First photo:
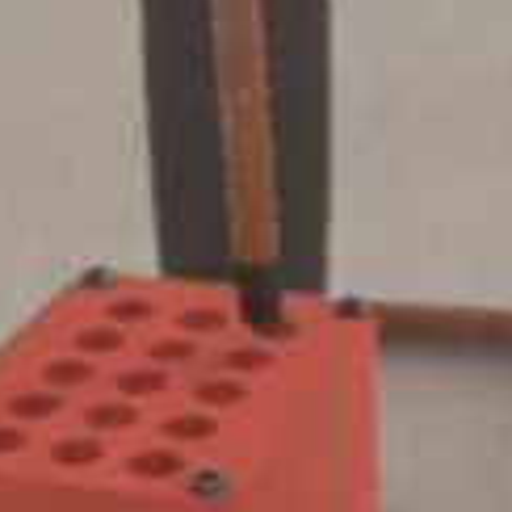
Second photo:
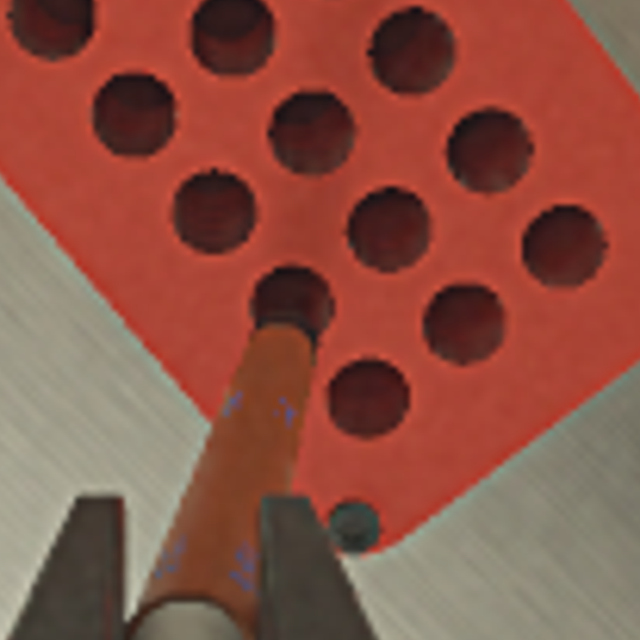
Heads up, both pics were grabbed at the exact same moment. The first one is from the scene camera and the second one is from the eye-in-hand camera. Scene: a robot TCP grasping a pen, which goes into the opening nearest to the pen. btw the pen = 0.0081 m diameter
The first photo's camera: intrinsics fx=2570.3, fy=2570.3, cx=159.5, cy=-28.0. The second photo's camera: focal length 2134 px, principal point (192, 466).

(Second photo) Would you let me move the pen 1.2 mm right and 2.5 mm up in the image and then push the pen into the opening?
No. Tilt the pen's rear end 5 deg right and 6 deg down in the image, pivoting on its leading end. Then make that move, and push it straight in.
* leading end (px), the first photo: (261, 319)
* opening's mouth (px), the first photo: (247, 359)
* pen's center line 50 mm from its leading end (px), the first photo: (241, 74)
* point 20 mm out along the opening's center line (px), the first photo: (244, 258)
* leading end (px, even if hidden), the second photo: (284, 342)
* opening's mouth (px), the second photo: (292, 307)
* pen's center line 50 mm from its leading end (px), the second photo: (261, 417)
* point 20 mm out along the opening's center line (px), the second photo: (299, 347)
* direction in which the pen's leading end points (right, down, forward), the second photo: [0.09, -0.20, 0.98]
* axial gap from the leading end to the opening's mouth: 7.8 mm
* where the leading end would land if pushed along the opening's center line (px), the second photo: (282, 326)
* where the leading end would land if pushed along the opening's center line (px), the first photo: (262, 358)
